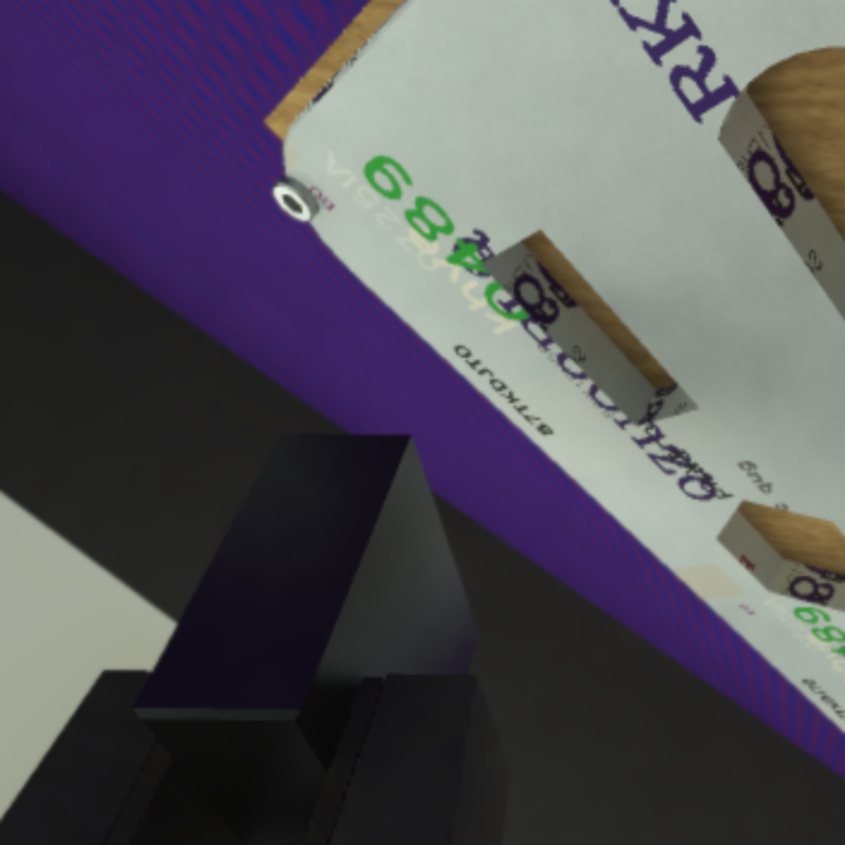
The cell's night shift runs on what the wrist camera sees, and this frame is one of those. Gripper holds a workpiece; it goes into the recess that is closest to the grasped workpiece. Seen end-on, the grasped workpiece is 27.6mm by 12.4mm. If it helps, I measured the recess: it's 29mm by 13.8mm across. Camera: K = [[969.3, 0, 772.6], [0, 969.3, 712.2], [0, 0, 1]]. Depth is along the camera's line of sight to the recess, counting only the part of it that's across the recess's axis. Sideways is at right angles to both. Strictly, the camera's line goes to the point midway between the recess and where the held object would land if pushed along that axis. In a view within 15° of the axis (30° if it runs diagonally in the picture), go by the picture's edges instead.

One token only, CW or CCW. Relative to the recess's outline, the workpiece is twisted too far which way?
CW

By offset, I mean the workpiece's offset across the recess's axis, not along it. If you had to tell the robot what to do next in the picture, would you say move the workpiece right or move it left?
I'd say move it right.

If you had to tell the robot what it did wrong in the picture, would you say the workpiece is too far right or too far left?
I'd say it's too far left.

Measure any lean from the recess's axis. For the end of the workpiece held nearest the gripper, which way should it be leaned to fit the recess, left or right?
left

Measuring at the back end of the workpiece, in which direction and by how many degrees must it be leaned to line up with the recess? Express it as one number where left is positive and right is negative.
+9°

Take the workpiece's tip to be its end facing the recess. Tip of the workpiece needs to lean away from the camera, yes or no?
No

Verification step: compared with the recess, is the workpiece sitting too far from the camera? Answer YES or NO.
NO

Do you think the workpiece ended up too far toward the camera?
Yes

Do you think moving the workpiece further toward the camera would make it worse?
Yes
